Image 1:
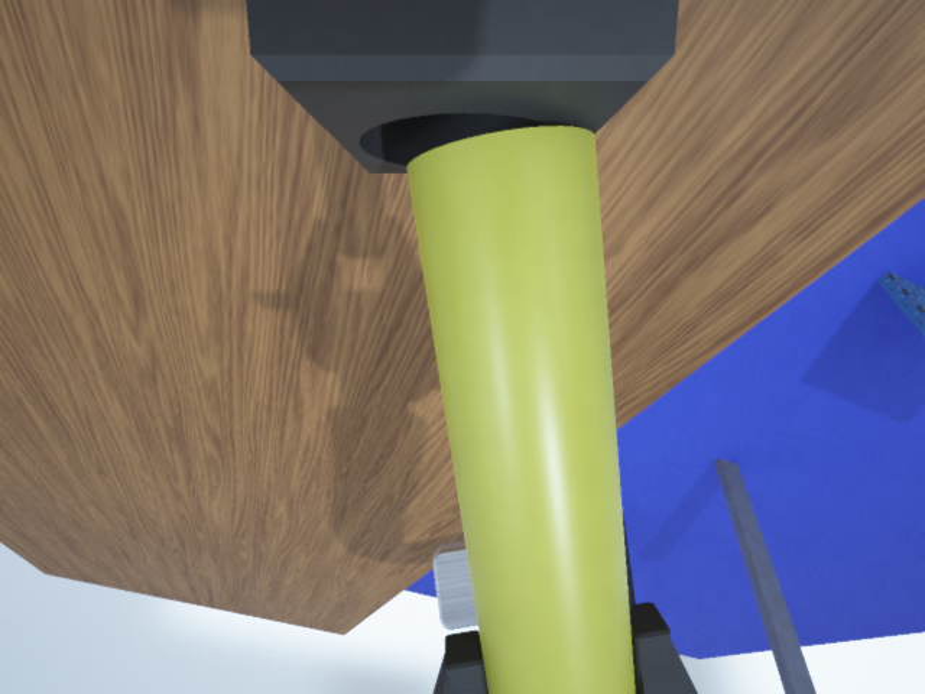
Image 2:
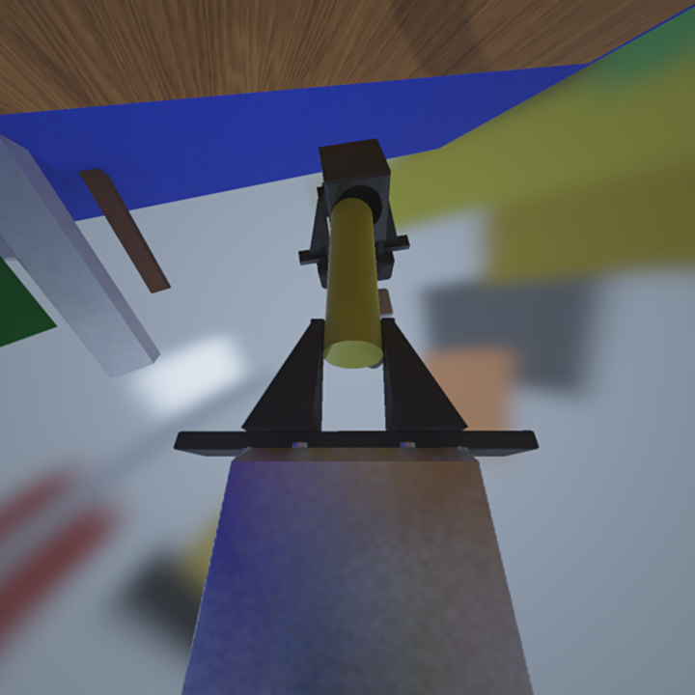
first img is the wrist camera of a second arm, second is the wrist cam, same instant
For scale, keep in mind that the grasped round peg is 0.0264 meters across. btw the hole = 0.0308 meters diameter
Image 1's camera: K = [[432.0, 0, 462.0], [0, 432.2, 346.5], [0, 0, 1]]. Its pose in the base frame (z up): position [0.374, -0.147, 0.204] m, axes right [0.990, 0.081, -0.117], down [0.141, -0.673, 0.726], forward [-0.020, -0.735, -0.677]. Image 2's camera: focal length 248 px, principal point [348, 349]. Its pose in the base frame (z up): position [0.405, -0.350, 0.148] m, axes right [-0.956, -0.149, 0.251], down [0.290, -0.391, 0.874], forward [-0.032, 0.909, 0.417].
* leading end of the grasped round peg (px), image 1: [498, 157]
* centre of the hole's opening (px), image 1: [464, 148]
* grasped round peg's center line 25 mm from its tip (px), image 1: [518, 328]
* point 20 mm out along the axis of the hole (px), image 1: [464, 283]
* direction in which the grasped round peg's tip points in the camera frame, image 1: [-0.14, -0.97, -0.20]
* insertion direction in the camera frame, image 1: [0.00, -0.98, -0.19]
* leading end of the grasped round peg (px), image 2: [351, 219]
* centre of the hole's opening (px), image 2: [358, 211]
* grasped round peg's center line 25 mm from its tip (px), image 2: [351, 244]
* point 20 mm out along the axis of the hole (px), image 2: [363, 231]
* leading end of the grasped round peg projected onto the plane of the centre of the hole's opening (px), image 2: [351, 217]
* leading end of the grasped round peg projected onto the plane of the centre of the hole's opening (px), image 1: [498, 142]
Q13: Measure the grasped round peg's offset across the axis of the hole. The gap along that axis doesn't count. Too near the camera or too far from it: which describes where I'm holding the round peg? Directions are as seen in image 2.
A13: Too far from it.
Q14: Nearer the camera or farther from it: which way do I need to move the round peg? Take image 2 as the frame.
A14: Nearer the camera.
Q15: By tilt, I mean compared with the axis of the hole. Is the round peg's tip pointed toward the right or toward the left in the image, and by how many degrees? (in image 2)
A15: Toward the right, 8°
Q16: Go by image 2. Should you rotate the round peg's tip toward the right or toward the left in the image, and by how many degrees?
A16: Toward the left, 8°
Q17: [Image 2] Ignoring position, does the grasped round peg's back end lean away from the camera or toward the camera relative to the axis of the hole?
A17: toward
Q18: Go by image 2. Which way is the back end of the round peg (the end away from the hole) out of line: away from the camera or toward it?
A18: Toward it
